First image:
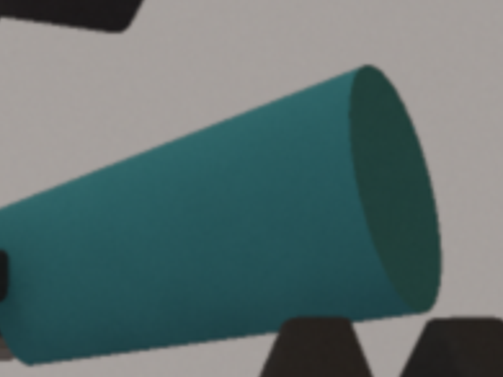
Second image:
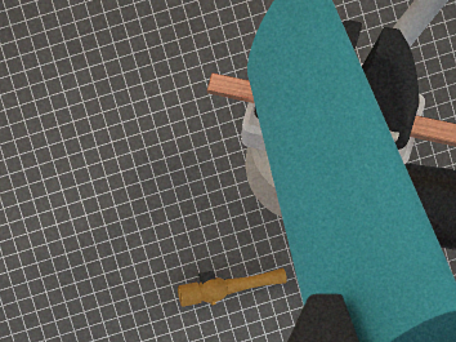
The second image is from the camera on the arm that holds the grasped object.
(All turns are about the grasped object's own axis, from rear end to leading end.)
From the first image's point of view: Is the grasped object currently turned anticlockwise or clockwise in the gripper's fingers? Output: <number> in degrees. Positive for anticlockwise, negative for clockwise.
15
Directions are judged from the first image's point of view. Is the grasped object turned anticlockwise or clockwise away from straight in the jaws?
Anticlockwise
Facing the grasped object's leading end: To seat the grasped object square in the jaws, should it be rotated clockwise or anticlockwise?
Clockwise
